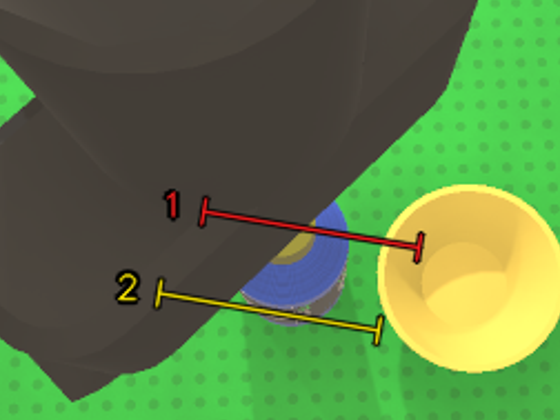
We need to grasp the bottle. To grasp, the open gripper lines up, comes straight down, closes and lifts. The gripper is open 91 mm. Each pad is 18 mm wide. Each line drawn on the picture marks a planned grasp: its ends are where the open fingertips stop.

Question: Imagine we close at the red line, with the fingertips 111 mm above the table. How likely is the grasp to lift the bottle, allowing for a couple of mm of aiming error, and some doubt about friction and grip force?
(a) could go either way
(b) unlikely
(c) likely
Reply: c
